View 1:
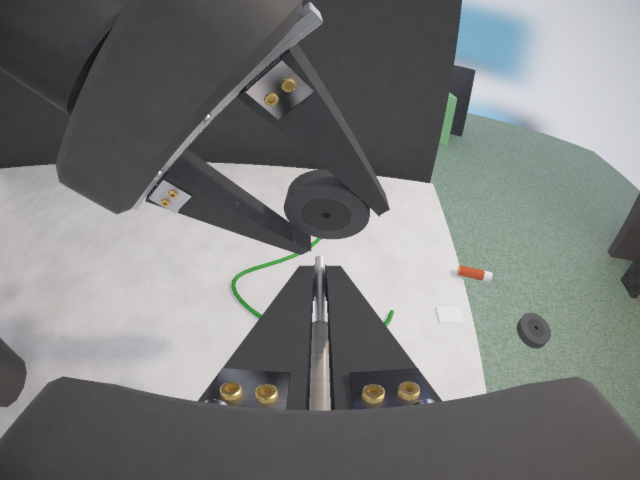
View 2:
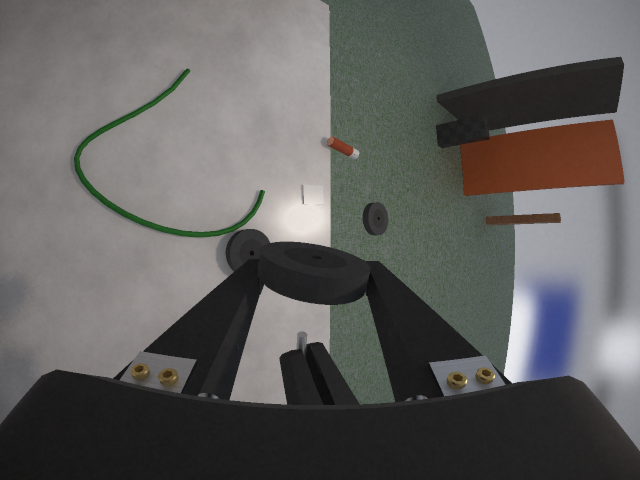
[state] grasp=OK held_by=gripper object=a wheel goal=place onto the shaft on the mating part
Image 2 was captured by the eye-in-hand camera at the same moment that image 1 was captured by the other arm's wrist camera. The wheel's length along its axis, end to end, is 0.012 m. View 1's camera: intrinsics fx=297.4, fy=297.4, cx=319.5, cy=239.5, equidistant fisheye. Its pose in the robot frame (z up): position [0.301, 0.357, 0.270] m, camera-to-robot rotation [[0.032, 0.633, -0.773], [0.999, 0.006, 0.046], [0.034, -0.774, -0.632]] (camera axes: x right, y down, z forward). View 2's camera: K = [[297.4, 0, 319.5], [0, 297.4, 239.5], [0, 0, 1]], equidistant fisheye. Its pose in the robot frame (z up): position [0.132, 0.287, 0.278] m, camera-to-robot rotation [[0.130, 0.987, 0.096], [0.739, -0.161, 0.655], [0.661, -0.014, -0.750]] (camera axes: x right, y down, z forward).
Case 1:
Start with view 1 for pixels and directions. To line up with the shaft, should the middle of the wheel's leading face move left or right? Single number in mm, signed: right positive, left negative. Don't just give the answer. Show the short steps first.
Leading end at (326, 215), shaft at (319, 258)
Gap along the axis ≈ 27.9 mm
Pushed straight on, it lands at (326, 257)
Its miss has a component of 6.8 px right
Scale that way ≈ 1.97 px/mm
Offset = 6.8 / 1.97 = 3.5 mm
So: -3.5
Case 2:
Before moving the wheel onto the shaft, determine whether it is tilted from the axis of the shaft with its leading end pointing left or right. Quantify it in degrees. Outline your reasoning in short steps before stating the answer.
Leading end at (326, 215)
10 mm back along its center line: (328, 202)
If it were straight, that would be at (325, 202)
The difference has a component of 2.2 px right
At about 1.71 px/mm, that's 2.2 / 1.71 = 1.3 mm
Its tail end leans asin(1.3 / 10) = 7° that way, so its leading end points left
So: left, 7 deg
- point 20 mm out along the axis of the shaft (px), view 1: (319, 226)
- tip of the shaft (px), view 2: (302, 334)
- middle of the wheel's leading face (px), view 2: (311, 281)
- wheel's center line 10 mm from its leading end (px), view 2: (315, 260)
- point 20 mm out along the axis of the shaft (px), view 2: (304, 298)
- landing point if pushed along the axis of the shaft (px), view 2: (307, 332)
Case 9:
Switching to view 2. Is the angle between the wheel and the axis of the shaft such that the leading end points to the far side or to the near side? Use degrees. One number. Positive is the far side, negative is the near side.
-4
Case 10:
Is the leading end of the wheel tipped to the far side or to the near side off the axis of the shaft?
near side
